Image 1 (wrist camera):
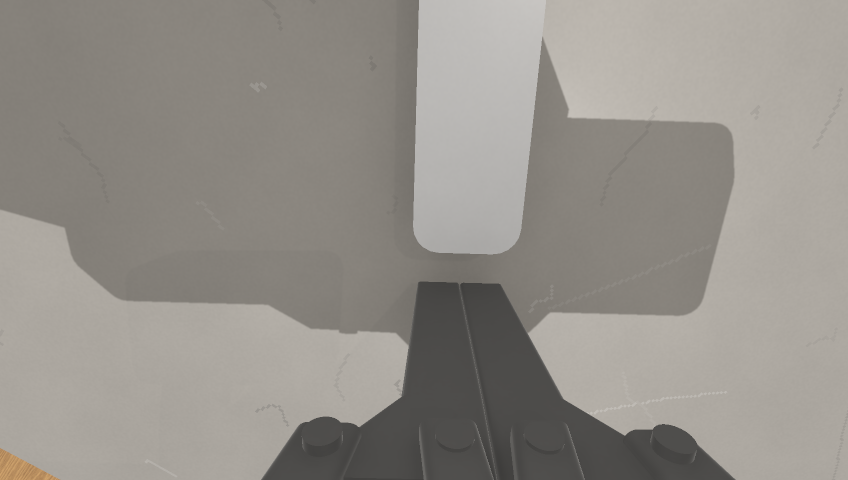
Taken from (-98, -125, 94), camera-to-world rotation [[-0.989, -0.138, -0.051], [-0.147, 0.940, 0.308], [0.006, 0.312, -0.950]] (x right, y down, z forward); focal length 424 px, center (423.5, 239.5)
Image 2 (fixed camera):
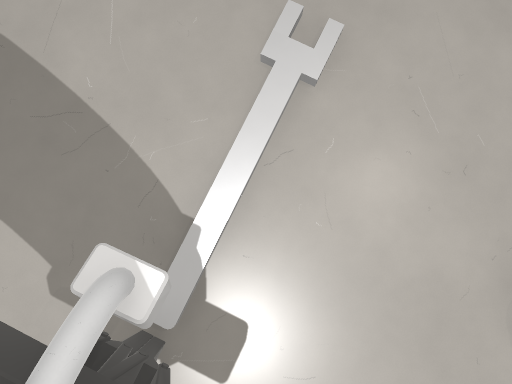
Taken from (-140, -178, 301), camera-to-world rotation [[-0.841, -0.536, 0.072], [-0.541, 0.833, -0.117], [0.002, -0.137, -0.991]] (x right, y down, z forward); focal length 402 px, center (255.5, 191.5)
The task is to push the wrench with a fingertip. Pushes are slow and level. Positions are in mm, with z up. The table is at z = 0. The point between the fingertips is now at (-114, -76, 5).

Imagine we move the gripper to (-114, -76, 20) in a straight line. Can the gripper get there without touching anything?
Yes.
